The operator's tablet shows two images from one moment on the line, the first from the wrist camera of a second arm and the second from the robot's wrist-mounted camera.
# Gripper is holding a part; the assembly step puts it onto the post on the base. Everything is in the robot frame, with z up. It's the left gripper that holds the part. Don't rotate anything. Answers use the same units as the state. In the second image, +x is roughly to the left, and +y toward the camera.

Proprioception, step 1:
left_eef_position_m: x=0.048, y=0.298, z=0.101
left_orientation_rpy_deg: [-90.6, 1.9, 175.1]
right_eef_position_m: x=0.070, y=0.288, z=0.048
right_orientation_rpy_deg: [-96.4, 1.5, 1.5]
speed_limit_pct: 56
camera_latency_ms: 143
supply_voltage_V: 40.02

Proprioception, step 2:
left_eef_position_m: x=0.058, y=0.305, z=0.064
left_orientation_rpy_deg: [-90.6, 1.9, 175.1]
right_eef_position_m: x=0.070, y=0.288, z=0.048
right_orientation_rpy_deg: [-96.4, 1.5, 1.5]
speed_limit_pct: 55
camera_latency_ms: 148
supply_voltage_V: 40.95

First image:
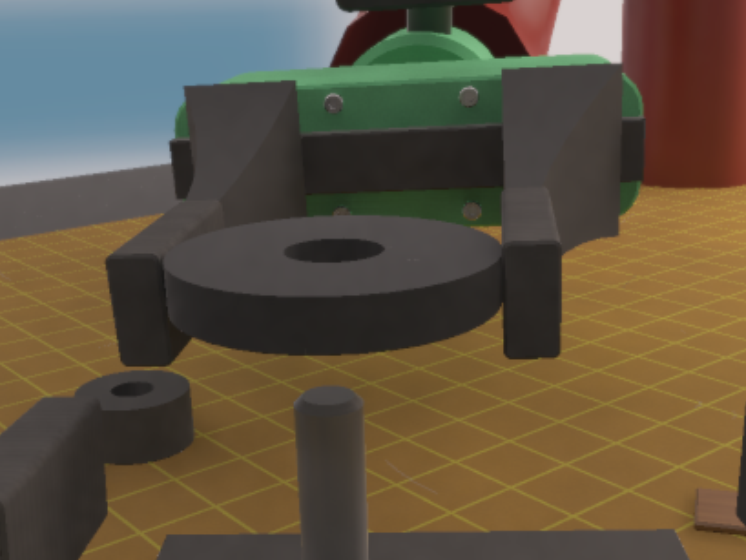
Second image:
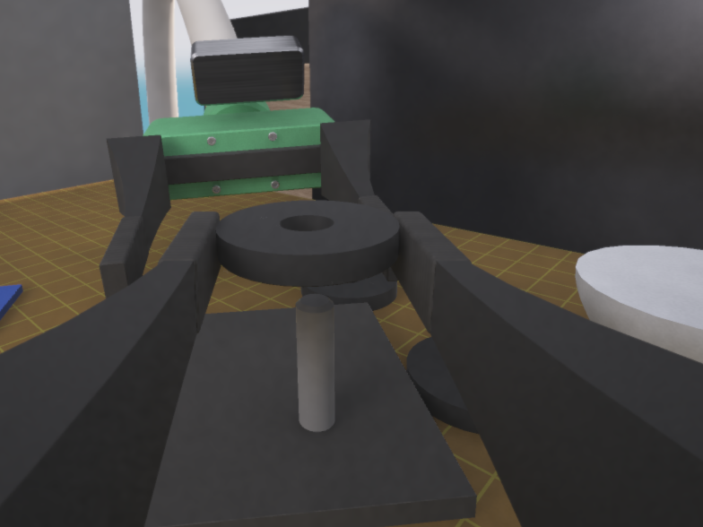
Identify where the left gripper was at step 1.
x=0.048, y=0.298, z=0.101
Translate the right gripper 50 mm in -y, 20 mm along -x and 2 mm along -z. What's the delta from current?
x=-0.020, y=-0.050, z=-0.002
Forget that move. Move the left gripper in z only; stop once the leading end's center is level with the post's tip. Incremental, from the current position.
x=0.000, y=0.000, z=-0.015
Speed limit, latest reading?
55%
